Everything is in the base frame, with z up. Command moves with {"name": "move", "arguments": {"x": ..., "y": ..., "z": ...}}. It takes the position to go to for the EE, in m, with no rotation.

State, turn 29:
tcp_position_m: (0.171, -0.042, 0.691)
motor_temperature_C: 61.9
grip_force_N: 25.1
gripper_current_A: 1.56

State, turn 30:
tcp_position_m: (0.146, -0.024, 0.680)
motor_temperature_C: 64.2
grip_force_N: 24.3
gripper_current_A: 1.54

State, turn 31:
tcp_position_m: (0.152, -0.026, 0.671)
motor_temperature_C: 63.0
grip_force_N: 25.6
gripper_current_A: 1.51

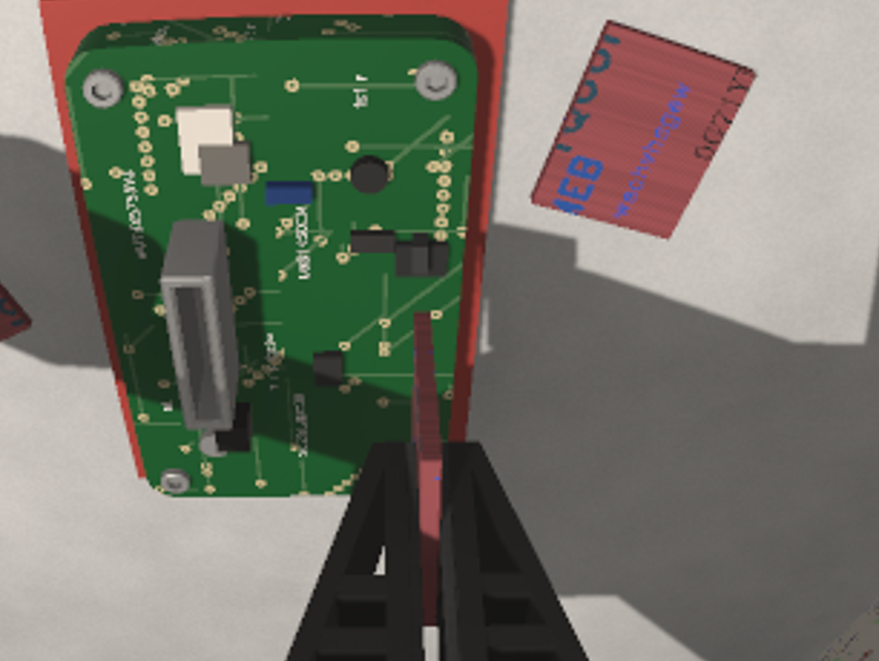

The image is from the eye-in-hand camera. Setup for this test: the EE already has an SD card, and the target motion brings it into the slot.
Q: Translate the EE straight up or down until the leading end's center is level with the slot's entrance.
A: {"name": "move", "arguments": {"x": 0.152, "y": -0.026, "z": 0.662}}

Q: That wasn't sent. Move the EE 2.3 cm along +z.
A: {"name": "move", "arguments": {"x": 0.152, "y": -0.026, "z": 0.694}}

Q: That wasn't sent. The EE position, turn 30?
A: (0.146, -0.024, 0.680)

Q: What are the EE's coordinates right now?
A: (0.152, -0.026, 0.671)
